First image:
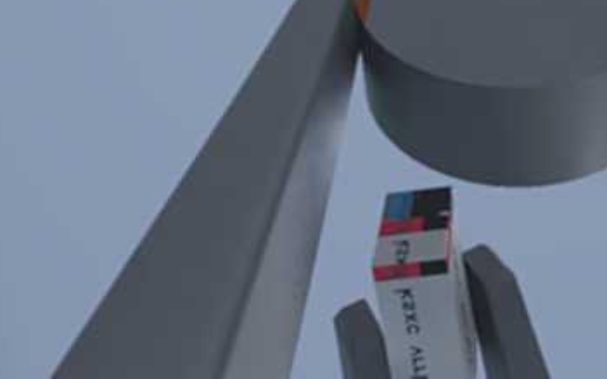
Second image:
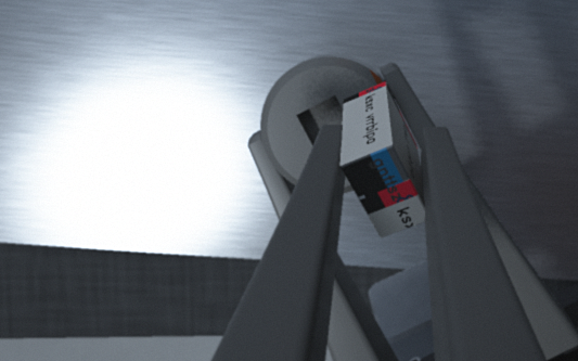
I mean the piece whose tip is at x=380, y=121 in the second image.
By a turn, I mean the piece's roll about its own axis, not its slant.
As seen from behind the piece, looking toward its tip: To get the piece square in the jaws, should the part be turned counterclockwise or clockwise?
clockwise
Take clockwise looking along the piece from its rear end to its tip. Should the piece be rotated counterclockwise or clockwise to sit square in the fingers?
clockwise
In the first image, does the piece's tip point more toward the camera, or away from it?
toward
